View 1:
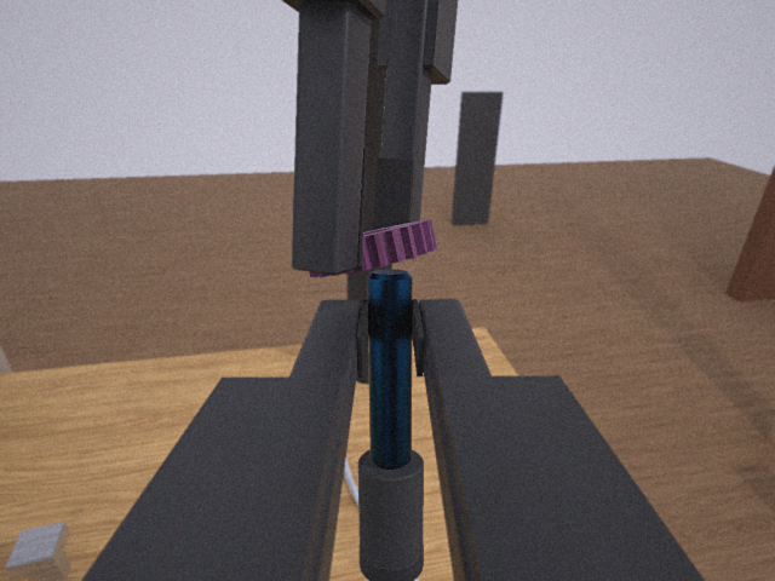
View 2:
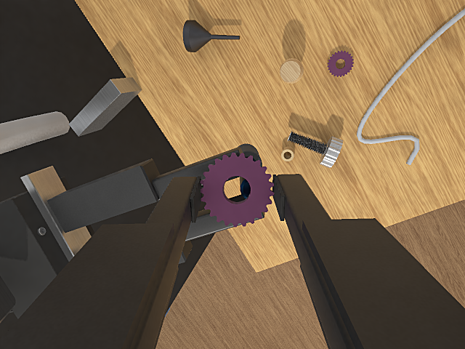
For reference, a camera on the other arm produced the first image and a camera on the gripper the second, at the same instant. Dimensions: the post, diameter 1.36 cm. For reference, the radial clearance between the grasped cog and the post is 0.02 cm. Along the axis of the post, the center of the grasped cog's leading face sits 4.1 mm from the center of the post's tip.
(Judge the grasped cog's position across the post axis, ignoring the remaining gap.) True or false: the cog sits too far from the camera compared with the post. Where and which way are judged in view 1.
False
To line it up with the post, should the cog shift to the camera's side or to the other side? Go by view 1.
the other side
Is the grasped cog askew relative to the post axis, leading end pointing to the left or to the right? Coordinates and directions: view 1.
Right
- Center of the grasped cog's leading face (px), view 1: (373, 261)
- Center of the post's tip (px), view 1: (389, 271)
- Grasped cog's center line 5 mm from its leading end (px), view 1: (369, 244)
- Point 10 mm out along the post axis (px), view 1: (389, 238)
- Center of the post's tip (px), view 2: (252, 189)
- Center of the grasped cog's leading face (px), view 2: (237, 188)
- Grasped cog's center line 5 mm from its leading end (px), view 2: (236, 189)
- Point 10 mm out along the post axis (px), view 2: (253, 195)
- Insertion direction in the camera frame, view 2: [0.01, -0.24, 0.97]
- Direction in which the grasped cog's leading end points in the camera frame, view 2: [0.06, -0.03, 1.00]
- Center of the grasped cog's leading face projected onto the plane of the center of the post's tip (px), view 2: (237, 186)
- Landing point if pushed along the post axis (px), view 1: (373, 275)
